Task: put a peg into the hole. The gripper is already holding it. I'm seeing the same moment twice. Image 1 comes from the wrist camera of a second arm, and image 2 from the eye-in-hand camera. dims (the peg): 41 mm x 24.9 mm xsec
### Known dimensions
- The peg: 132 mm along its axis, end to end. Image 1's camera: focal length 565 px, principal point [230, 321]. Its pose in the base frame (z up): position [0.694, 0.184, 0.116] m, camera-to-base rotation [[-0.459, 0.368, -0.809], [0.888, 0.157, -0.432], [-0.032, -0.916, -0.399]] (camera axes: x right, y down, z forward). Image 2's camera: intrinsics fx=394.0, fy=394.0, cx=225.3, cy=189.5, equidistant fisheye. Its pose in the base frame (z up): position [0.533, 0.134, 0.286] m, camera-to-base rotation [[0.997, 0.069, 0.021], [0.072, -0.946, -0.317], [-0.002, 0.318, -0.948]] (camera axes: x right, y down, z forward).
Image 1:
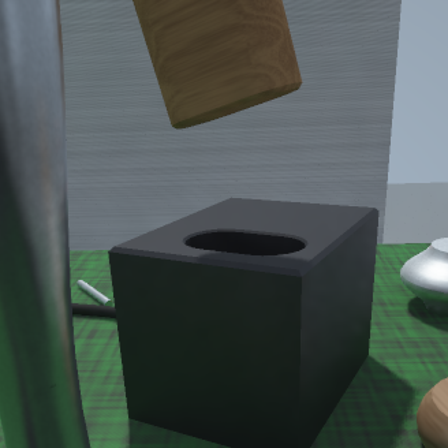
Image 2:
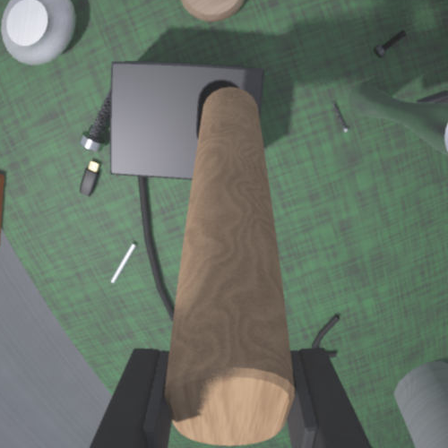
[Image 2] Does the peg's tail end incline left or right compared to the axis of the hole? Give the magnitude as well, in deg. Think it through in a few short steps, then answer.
Leading end at [230, 128]
50 mm back along its center line: [230, 190]
If it were straight, that would be at [231, 152]
The difference has a component of 1.2 px left
At about 2.91 px/mm, that's 1.2 / 2.91 = 0.4 mm
Its tail end leans asin(0.4 / 50) = 0° that way
Answer: 0°
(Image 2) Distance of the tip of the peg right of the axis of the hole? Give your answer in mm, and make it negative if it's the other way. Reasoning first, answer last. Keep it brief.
Leading end at [230, 128], hole at [220, 117]
Gap along the axis ≈ 41.0 mm
Pushed straight in, it lands at [229, 115]
Its miss has a component of 9.1 px right
Scale that way ≈ 1.78 px/mm
Offset = 9.1 / 1.78 = 5.1 mm
Answer: 5.1
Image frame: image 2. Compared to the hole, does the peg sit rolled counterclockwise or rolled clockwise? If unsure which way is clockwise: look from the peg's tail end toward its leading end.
Counterclockwise
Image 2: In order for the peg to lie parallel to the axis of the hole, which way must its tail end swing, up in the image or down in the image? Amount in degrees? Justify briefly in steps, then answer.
Leading end at [230, 128]
50 mm back along its center line: [230, 190]
If it were straight, that would be at [231, 152]
The difference has a component of 39.4 px down in the image
At about 2.8 px/mm, that's 39.4 / 2.8 = 14.1 mm
Its tail end leans asin(14.1 / 50) = 16° that way, so its leading end points up in the image
Answer: Up, 16°
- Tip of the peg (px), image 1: [236, 109]
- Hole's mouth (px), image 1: [244, 241]
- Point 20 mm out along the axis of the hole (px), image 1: [242, 179]
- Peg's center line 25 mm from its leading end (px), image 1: [210, 18]
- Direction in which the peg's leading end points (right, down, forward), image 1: [0.29, 0.92, 0.27]
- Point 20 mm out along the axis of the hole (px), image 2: [220, 122]
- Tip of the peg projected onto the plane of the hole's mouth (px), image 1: [239, 245]
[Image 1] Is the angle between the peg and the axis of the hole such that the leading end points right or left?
Right
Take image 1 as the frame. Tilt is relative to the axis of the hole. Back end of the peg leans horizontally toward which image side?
Left
